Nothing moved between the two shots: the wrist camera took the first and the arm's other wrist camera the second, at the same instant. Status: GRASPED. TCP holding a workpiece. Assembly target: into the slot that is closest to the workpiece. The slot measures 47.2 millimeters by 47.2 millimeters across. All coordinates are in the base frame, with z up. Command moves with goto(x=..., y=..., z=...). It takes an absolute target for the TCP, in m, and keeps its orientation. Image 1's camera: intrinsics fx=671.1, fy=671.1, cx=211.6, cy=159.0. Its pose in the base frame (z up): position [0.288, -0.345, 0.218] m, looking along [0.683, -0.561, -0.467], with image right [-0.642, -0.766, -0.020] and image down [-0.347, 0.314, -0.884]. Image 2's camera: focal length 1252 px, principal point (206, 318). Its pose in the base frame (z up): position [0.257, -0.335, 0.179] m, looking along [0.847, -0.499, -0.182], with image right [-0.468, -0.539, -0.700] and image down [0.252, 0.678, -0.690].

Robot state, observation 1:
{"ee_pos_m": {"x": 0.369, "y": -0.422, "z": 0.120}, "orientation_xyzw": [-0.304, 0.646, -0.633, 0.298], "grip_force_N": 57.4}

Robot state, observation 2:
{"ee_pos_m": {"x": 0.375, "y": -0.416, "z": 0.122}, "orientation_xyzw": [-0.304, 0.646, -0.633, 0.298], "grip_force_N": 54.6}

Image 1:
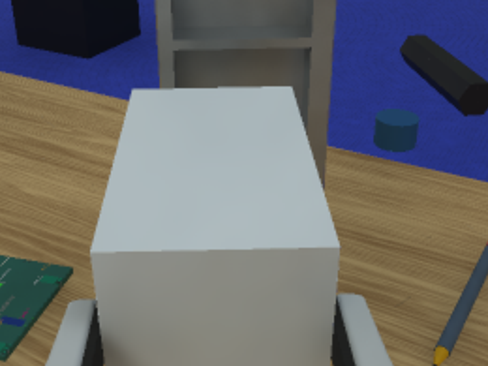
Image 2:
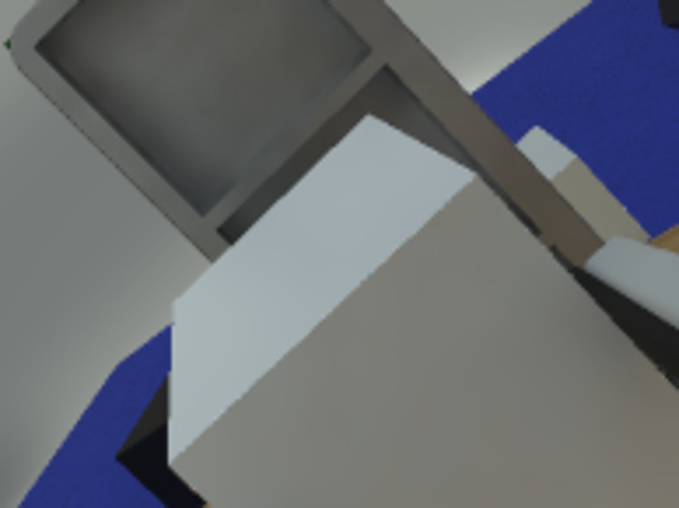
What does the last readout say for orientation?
[-0.304, 0.646, -0.633, 0.298]
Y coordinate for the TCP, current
-0.416 m
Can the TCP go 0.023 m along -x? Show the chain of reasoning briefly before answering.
Now at {"x": 0.375, "y": -0.416, "z": 0.122}
Move by {"x": -0.023, "y": 0.000, "z": 0.000}
x: 0.375 - 0.023 = 0.352
y: -0.416 + 0.000 = -0.416
z: 0.122 + 0.000 = 0.122
Final answer: goto(x=0.352, y=-0.416, z=0.122)
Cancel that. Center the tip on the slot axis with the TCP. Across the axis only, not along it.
goto(x=0.368, y=-0.424, z=0.120)
